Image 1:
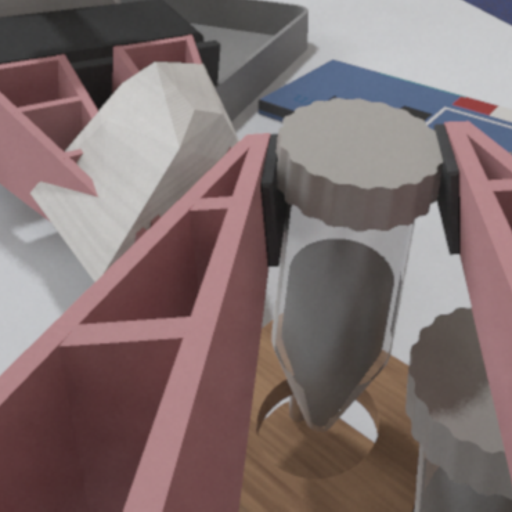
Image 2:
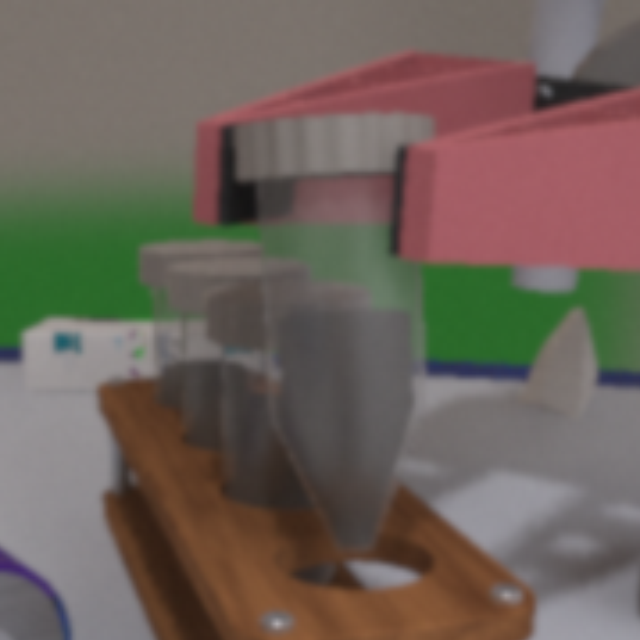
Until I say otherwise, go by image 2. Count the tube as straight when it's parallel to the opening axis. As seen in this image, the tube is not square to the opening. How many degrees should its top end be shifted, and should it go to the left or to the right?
3 degrees, to the right

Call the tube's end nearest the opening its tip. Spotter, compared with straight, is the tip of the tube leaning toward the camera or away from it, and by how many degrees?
Toward the camera, 4°

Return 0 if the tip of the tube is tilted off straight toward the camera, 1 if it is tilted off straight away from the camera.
0

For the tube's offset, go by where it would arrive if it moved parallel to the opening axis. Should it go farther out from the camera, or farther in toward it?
Farther in toward the camera, 1.0 mm.
